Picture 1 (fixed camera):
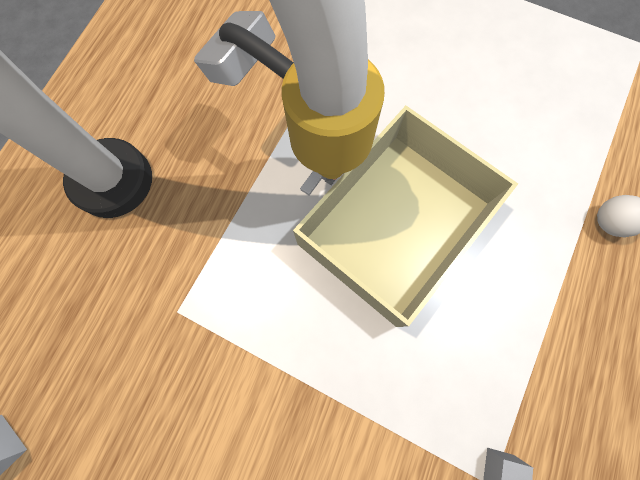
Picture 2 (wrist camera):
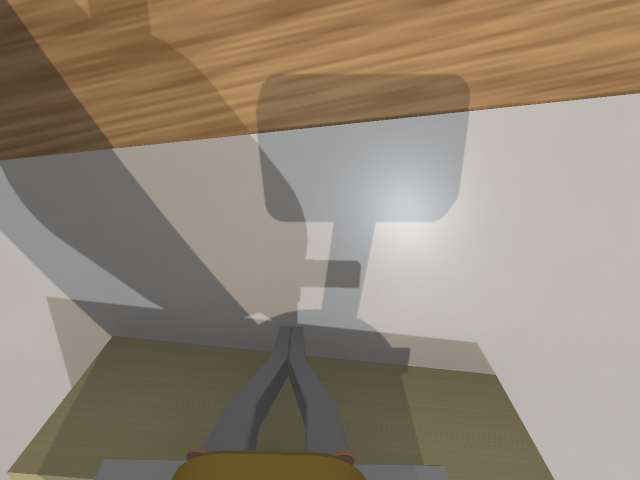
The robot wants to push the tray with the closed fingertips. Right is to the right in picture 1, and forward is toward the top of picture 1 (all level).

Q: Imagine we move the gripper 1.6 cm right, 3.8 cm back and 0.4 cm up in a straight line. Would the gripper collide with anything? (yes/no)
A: yes
